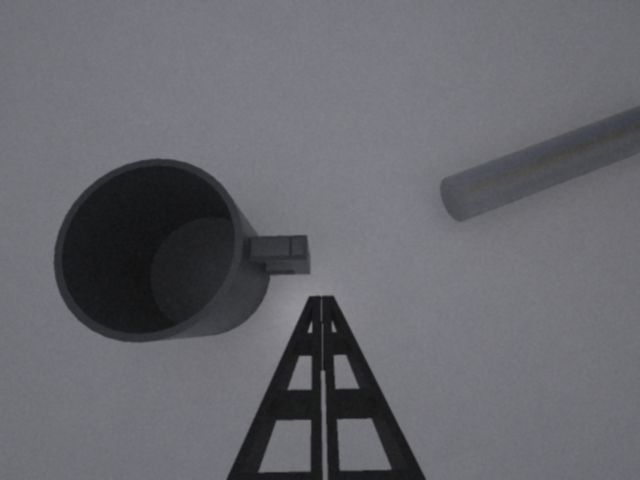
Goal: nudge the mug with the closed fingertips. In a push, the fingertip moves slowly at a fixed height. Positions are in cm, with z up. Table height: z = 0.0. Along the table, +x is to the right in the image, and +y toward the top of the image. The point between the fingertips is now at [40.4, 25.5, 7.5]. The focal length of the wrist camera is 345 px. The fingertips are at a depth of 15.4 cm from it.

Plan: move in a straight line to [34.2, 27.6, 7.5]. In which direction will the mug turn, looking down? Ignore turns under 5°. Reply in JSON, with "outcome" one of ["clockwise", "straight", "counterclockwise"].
{"outcome": "straight"}
